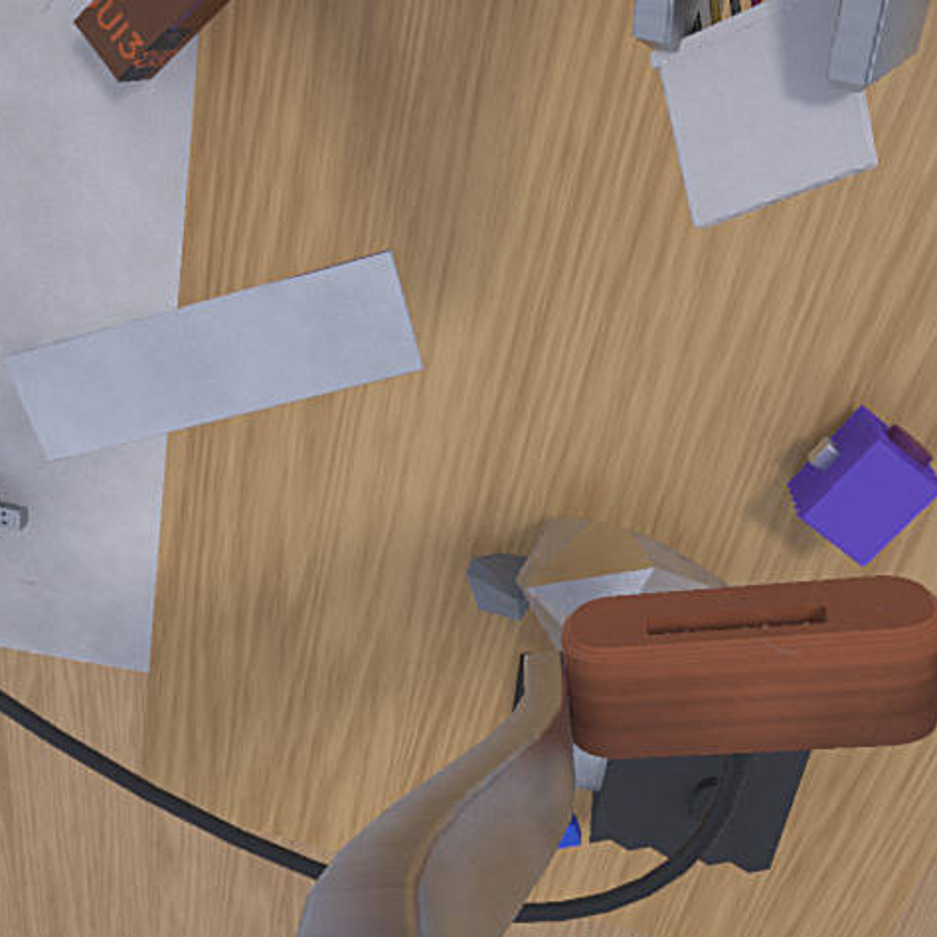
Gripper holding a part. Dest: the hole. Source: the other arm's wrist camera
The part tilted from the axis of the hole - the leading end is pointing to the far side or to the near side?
Near side
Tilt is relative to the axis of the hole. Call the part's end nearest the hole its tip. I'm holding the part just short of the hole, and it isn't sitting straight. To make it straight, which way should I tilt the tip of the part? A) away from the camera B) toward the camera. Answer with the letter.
A
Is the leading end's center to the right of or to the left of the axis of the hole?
Right
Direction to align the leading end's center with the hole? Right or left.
Left
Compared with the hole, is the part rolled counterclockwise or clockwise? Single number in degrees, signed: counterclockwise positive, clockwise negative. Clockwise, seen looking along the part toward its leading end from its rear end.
-15
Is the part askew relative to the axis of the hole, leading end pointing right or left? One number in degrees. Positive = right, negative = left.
+11
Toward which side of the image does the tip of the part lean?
Right
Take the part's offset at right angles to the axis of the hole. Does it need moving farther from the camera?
No.
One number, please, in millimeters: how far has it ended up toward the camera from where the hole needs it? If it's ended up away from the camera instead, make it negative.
-31.7 mm
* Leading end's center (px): (783, 198)
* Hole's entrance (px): (735, 620)
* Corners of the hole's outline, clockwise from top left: (647, 618), (824, 605), (829, 622), (647, 635)
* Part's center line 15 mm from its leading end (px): (762, 93)
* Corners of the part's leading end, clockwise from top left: (693, 228), (874, 162), (878, 166), (702, 229)
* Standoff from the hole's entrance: 55.3 mm
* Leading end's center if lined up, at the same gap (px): (726, 245)
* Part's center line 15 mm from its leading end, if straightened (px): (783, 86)
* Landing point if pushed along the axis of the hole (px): (783, 535)
